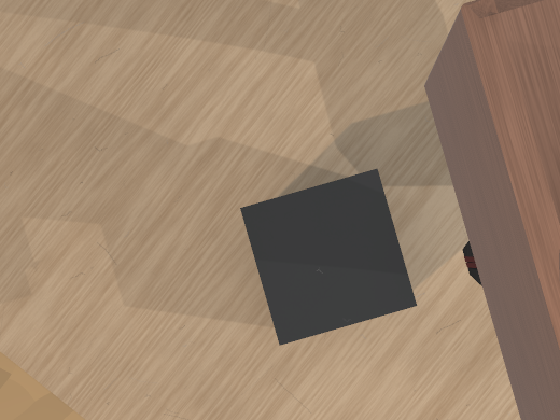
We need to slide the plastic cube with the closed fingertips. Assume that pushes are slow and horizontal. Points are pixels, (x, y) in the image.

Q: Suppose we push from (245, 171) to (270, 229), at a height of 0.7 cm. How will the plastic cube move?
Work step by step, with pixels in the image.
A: In the image, it goes mostly down.
The center of mass is at (330, 256).
The push's line passes left of the center of mass.
Pushing down, left of the center of mass, turns it counterclockwise.
Answer: It slides, and turns counterclockwise by about 15° (seen from above).
